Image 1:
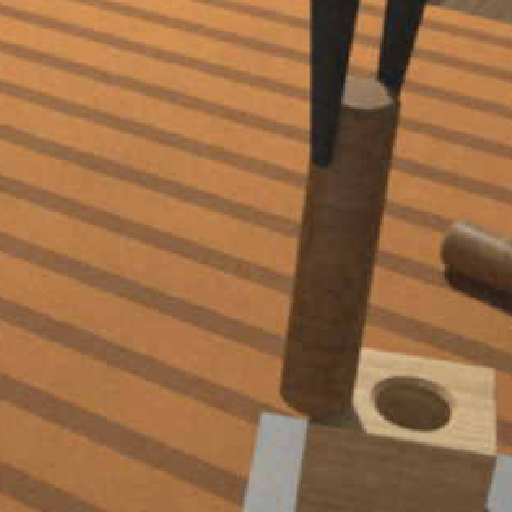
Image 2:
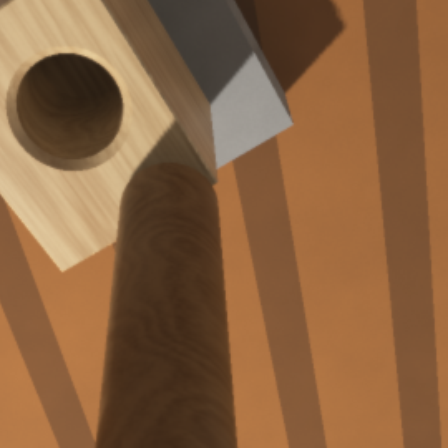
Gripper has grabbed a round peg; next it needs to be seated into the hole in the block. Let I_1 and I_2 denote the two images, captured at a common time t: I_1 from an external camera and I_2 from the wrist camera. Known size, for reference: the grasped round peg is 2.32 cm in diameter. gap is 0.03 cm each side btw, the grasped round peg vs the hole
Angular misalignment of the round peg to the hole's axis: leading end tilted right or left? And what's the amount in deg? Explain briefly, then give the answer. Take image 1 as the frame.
Leading end at [315, 398]
50 mm back along its center line: [334, 270]
If it were straight, that would be at [333, 270]
The difference has a component of 0.5 px right
At about 3.38 px/mm, that's 0.5 / 3.38 = 0.1 mm
Its rear end leans asin(0.1 / 50) = 0° that way
Answer: 0°

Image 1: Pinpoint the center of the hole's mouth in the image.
[414, 402]

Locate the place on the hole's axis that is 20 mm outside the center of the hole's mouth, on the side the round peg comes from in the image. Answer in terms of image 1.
[423, 353]

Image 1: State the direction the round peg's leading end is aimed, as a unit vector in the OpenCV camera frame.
[0.00, 0.87, 0.50]

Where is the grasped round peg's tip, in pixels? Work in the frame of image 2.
[169, 205]

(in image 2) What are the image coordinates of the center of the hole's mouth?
[69, 111]

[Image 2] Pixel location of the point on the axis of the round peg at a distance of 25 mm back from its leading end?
[168, 258]

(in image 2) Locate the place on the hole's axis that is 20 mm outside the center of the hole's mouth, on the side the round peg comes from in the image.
[61, 148]

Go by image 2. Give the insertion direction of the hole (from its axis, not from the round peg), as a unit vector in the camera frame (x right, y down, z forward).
[0.00, -0.64, 0.77]

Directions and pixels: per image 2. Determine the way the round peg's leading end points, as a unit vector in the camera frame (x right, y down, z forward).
[0.01, -0.64, 0.77]

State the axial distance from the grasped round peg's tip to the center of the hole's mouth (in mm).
0.2

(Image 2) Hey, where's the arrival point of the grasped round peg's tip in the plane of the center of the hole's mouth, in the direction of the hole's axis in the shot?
[169, 205]

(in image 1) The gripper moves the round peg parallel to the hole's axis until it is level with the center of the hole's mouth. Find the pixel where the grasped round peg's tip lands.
[315, 399]
